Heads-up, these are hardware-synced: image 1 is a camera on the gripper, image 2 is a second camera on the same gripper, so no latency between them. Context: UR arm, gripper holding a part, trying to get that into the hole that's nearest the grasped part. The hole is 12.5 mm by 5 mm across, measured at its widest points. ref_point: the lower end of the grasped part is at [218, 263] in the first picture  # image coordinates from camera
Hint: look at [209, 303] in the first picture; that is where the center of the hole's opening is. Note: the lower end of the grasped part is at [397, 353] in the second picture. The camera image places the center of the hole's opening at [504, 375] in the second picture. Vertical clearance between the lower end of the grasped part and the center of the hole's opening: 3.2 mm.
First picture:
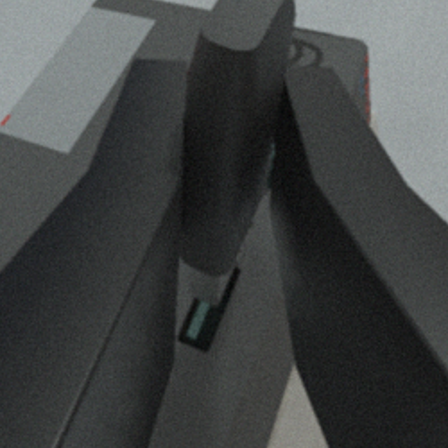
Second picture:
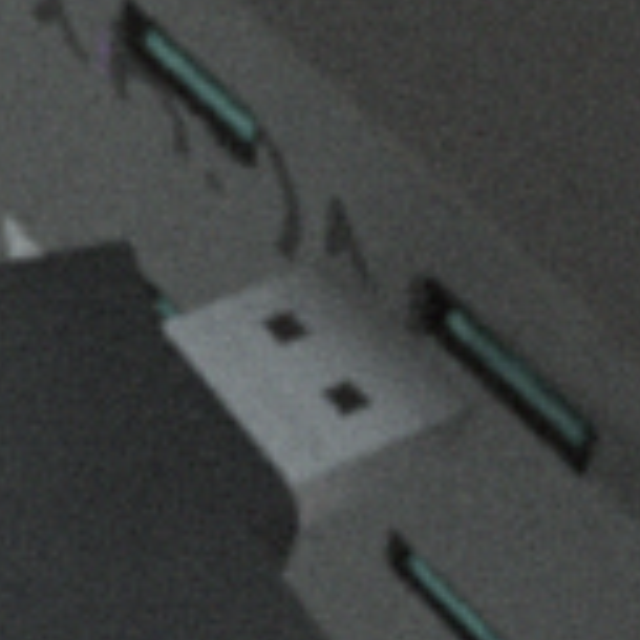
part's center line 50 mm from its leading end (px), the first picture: [247, 11]
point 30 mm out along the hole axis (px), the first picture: [169, 180]
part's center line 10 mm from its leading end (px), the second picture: [237, 421]
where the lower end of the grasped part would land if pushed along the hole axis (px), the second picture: [446, 320]
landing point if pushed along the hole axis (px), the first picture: [221, 274]

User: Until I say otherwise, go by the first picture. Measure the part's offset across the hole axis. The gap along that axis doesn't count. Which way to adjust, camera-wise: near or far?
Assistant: Near.

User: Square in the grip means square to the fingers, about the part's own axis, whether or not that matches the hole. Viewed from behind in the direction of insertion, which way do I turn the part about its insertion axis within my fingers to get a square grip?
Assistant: Anticlockwise

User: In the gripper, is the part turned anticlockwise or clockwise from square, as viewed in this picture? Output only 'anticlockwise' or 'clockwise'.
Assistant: clockwise

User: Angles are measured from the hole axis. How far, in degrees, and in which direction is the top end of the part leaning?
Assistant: 11° to the right

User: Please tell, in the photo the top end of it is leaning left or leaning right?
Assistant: right

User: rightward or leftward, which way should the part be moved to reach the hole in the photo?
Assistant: leftward

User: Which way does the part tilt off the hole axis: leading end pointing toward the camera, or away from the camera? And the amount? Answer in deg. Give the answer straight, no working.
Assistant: away, 4°

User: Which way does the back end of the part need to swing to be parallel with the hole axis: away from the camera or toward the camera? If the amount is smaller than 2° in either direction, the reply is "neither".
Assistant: away

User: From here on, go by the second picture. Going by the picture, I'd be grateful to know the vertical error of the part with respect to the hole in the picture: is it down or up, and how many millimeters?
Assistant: Up, 4.0 mm
